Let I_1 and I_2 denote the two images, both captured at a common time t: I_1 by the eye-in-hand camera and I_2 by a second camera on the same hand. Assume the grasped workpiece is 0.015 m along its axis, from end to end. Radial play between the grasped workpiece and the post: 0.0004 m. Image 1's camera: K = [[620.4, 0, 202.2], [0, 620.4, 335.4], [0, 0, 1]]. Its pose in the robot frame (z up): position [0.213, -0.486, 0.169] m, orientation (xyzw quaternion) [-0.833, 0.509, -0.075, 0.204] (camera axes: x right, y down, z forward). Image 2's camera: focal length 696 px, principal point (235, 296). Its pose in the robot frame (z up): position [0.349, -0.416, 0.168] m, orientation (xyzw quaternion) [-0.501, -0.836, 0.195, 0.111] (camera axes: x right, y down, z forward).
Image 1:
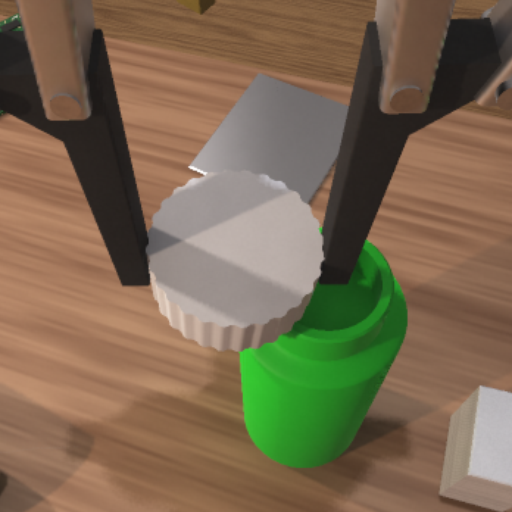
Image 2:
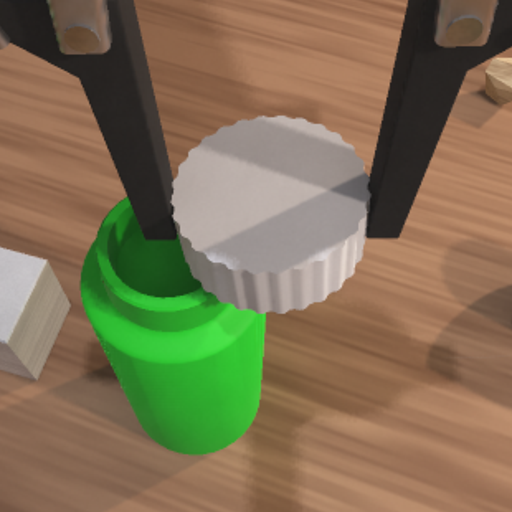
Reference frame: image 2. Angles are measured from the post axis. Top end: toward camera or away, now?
away

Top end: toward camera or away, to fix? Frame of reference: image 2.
toward
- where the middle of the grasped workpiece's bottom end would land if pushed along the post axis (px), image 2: (272, 244)

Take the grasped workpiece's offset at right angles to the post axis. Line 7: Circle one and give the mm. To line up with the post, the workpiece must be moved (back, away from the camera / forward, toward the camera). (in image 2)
Back, away from the camera, 1.8 mm

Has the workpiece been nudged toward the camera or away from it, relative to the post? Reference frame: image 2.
Toward it
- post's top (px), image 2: (167, 243)
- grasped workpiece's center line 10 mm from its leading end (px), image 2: (270, 205)
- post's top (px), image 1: (326, 281)
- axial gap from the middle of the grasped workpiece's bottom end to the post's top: 0.0042 m
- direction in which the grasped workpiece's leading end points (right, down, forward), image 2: [0.09, 0.50, 0.86]
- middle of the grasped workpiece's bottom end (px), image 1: (232, 275)
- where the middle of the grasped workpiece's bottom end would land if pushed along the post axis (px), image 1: (232, 284)
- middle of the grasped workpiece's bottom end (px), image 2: (272, 234)
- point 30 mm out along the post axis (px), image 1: (341, 207)
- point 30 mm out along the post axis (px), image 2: (151, 159)

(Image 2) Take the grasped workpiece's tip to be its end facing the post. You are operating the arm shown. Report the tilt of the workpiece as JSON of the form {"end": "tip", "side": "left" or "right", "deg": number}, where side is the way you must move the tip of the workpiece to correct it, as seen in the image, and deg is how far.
{"end": "tip", "side": "left", "deg": 5}

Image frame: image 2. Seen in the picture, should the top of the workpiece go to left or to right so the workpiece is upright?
right

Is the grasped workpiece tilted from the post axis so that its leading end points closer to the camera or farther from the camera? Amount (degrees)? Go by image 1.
4 degrees farther

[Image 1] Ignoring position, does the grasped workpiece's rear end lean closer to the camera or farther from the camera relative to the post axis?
closer

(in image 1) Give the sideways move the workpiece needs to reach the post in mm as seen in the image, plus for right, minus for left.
+22.9 mm
